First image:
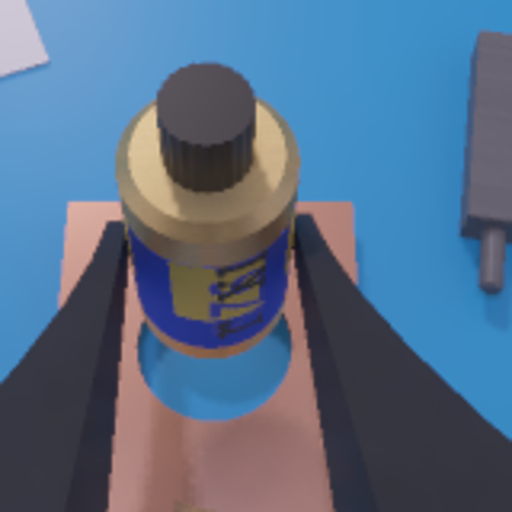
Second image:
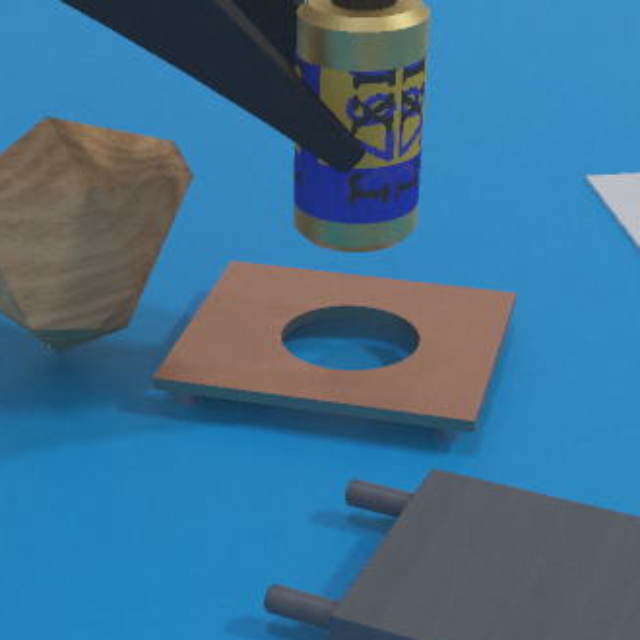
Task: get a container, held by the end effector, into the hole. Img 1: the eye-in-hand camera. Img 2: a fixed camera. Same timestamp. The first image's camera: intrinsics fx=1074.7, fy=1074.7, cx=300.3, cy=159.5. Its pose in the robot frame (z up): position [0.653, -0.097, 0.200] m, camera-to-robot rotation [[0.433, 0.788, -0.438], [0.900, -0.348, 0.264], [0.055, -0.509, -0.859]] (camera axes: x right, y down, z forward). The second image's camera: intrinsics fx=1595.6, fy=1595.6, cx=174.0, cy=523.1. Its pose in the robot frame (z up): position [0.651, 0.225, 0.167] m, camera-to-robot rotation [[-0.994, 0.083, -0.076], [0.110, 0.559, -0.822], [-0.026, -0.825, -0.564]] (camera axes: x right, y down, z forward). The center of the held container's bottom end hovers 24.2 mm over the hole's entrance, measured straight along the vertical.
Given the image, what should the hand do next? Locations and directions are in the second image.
It's lined up and straight, so slide it straight in.
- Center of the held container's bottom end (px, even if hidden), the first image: (212, 293)
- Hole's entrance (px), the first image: (214, 344)
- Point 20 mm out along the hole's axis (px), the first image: (213, 303)
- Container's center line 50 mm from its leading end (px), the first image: (207, 138)
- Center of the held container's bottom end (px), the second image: (354, 230)
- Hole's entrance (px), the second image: (350, 336)
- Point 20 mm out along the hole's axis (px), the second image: (353, 249)
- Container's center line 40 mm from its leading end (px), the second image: (362, 34)
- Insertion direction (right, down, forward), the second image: [0.03, 0.83, 0.56]
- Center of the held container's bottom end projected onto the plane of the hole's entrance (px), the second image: (350, 336)
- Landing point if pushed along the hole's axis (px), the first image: (214, 344)
